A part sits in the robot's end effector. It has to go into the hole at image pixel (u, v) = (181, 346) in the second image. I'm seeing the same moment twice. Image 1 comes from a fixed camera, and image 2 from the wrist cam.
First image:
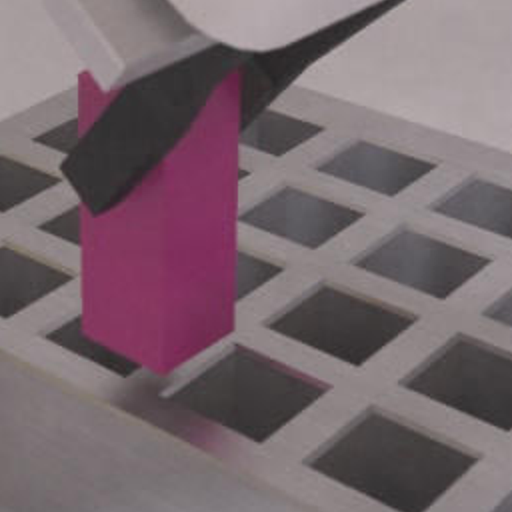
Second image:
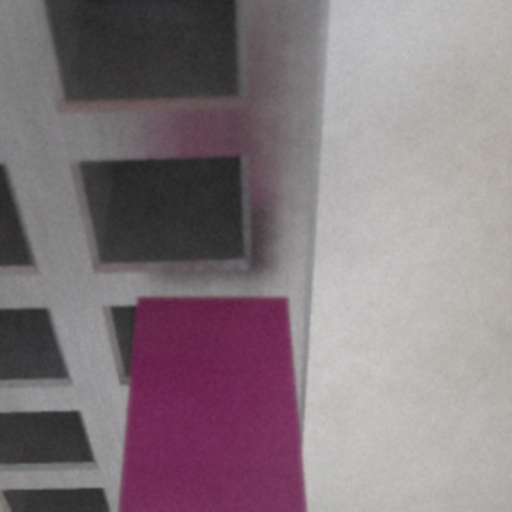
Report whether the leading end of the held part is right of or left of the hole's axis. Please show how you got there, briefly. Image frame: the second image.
Leading end at [212, 336], hole at [181, 346]
Gap along the axis ≈ 8.0 mm
Pushed straight in, it lands at [212, 290]
Its miss has a component of 29.6 px right
Scale that way ≈ 6.27 px/mm
Offset = 29.6 / 6.27 = 4.7 mm
Answer: Right
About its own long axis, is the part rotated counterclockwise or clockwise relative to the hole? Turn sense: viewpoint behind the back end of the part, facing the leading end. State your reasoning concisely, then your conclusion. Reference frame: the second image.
Across its leading end, its midline runs from [146, 336] to [279, 336]
Matched to the hole, that would run from [146, 338] to [279, 334]
So it's rolled about 3° clockwise
Answer: Clockwise
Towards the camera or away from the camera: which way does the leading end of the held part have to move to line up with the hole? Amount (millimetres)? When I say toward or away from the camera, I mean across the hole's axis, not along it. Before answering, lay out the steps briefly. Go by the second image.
The second image: leading end at [212, 336], hole at [181, 346]
The first image: leading end at [158, 335], hole at [118, 330]
Let g be the gap along the axis, d the offset away from the second image's camera, and s the offset to the right in the second image
s ≈ 4.7 mm
In the second image it looks -1.4 mm out along the axis: 0.85 g + 0.53 d - 0.01 s = -1.4
In the first image it looks 7.6 mm across the axis (right is positive): -0.71 d - 0.7 s = 7.6
Solving: g = 8.0 mm, d = -15.3 mm
Answer: Away, 15.3 mm
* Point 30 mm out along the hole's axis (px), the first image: [117, 197]
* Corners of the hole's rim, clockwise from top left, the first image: [42, 333], [112, 290], [193, 326], [124, 373]
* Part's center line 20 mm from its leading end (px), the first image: [158, 243]
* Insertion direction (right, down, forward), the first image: [0.02, 0.93, 0.38]
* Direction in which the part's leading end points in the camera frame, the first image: [0.02, 0.93, 0.38]
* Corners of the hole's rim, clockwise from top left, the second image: [108, 309], [245, 306], [247, 379], [124, 382]
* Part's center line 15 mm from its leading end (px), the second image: [212, 439]
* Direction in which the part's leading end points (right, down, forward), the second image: [0.00, -0.63, 0.78]
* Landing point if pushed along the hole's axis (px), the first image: [158, 370]
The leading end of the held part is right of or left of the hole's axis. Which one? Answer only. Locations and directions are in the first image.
Right
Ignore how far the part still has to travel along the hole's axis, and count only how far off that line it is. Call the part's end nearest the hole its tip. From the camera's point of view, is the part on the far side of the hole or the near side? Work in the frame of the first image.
The near side
